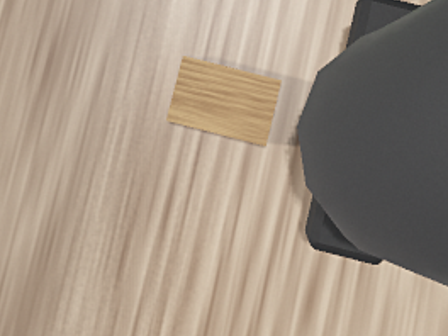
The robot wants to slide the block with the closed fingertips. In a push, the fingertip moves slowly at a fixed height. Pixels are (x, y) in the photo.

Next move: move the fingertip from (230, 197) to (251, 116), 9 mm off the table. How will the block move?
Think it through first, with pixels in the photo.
In the photo, it goes mostly up.
The center of mass is at (224, 99).
The push's line passes right of the center of mass.
Pushing up, right of the center of mass, turns it counterclockwise.
Answer: It slides, and turns counterclockwise by about 25° (seen from above).
